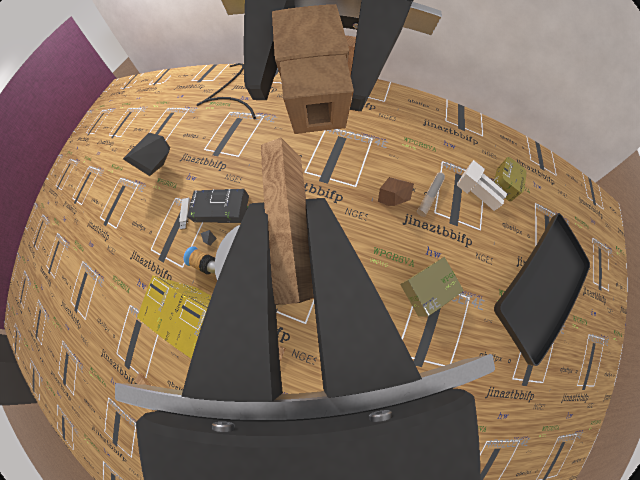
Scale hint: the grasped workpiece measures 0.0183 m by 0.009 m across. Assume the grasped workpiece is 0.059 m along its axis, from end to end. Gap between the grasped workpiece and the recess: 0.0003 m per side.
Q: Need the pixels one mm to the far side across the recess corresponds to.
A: 1.1
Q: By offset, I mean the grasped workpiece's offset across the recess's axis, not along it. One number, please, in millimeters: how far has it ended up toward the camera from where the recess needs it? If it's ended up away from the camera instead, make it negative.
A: -5.1 mm
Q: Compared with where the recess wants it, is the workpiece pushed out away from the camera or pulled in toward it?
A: Pushed out
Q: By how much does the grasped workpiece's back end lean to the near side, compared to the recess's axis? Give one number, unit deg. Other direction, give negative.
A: 12
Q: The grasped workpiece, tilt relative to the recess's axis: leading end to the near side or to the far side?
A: far side
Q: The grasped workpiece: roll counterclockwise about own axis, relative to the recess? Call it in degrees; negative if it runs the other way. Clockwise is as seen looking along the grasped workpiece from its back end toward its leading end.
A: 17
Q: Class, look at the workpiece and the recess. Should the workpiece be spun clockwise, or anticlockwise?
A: clockwise
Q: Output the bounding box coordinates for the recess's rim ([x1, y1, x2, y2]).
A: [305, 103, 332, 126]
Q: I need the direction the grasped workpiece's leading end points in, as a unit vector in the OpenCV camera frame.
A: [-0.13, -0.98, 0.17]
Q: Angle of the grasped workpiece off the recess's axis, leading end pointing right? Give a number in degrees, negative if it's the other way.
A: 0
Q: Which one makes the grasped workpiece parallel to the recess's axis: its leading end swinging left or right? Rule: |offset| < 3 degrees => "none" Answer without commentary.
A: none
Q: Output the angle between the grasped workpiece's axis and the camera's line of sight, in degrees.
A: 59 degrees
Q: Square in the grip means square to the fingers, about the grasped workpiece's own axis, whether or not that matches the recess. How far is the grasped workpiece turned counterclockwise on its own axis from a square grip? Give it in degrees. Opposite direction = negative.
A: 23
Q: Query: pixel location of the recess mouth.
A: [319, 115]
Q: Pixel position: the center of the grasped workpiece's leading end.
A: [281, 150]
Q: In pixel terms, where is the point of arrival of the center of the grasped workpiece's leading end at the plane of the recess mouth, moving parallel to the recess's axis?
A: [279, 125]
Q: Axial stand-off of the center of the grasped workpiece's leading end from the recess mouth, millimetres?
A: 11.4 mm
